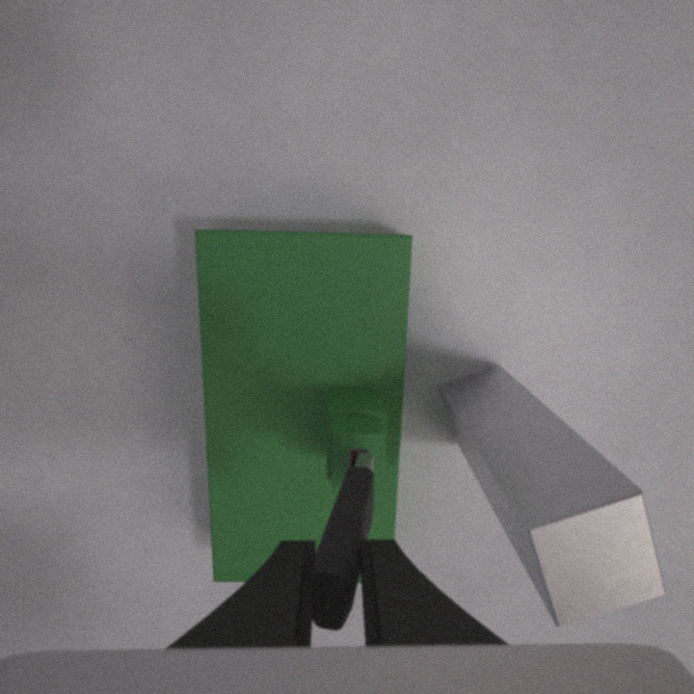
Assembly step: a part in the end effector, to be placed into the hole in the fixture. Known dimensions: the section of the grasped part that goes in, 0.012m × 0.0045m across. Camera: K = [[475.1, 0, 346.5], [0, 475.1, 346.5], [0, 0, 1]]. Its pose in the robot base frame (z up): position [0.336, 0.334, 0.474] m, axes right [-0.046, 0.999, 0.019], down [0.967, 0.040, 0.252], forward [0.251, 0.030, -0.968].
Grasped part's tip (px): (366,471)
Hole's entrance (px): (358,468)
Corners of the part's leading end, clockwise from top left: (359,452), (374,453), (373,490), (358,488)
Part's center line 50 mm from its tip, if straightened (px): (381,599)
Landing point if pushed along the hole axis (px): (365,468)
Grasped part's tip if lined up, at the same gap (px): (358,471)
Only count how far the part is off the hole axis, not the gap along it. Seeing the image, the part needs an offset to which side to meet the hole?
The left
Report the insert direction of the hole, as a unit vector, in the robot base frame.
[0.00, 0.00, -1.00]
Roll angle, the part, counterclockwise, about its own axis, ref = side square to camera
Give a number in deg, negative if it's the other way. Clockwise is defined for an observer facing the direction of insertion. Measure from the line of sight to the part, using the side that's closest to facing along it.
14
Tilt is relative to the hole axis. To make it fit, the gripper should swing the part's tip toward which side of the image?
Left
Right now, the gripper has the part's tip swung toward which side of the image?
Right
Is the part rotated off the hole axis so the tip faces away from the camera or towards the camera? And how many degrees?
Away, 2°
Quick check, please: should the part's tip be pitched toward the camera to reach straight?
Yes
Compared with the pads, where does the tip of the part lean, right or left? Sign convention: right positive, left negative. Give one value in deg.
11
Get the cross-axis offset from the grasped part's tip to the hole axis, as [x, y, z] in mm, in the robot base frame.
[0.2, -2.3, 0.0]
